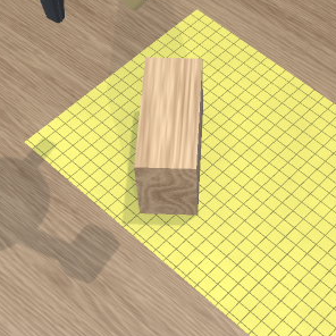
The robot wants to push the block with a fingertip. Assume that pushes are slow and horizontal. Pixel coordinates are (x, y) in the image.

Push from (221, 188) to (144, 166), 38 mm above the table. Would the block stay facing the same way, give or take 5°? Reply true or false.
false
